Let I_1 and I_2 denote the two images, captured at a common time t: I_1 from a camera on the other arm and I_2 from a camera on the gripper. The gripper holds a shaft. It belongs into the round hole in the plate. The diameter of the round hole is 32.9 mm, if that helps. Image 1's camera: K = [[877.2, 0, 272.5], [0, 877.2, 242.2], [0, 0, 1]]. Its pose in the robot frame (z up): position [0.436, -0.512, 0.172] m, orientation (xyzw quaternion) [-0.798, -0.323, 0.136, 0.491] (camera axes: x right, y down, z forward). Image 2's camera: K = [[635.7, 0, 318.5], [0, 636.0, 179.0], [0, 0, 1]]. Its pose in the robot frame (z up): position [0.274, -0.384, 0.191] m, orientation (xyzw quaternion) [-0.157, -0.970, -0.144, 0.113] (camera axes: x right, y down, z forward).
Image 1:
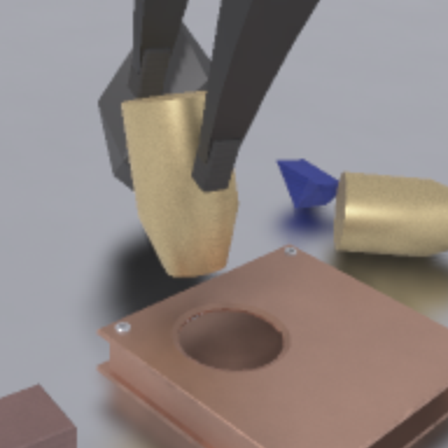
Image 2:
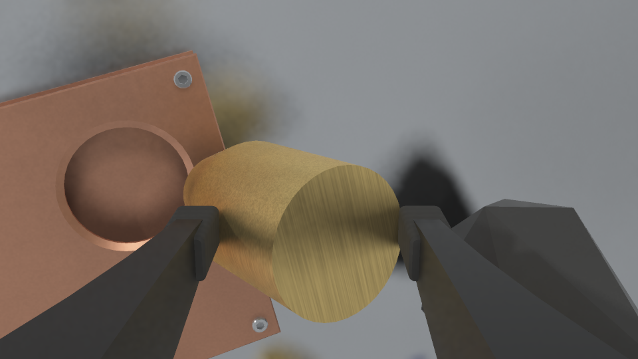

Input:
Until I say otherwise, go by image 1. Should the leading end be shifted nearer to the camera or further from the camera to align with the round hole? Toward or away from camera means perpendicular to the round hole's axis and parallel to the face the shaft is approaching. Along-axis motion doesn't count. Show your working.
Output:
Image 1: leading end at [197, 268], round hole at [231, 335]
Image 2: leading end at [217, 191], round hole at [127, 187]
Let g be the gap along the axis, d the offset away from image 1's camera, and s the offset to the right in image 1
s ≈ -12.5 mm
In image 1 it looks 20.3 mm out along the axis: 0.82 g + 0.57 d + 0.02 s = 20.3
In image 2 it looks 22.7 mm across the axis (right is positive): 0.91 d - 0.42 s = 22.7
Solving: g = 11.7 mm, d = 19.2 mm
=> Nearer

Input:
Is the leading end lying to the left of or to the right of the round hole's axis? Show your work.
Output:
Leading end at [197, 268], round hole at [231, 335]
Gap along the axis ≈ 11.6 mm
Pushed straight in, it lands at [194, 298]
Its miss has a component of 39.4 px to the left
Scale that way ≈ 3.15 px/mm
Offset = 39.4 / 3.15 = 12.5 mm
=> Left

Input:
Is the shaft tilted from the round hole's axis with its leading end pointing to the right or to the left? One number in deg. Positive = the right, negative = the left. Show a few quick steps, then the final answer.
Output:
Leading end at [197, 268]
50 mm back along its center line: [175, 112]
If it were straight, that would be at [206, 122]
The difference has a component of 34.2 px to the left
At about 3.35 px/mm, that's 34.2 / 3.35 = 10.2 mm
Its tail end leans asin(10.2 / 50) = 12° that way, so its leading end points to the right
=> +12

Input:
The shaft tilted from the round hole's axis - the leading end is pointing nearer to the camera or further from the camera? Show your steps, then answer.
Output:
If it were straight, the shaft would be seen about 59° from end-on
It's seen about 76° from end-on
Its tail end leans 76 - 59 = 17° further from the camera, so its leading end points nearer to the camera
=> Nearer
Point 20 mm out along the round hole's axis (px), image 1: [236, 280]
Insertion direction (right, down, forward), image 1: [-0.10, 0.87, 0.48]
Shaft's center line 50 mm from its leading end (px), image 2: [327, 238]
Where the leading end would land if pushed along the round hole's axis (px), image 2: [212, 180]
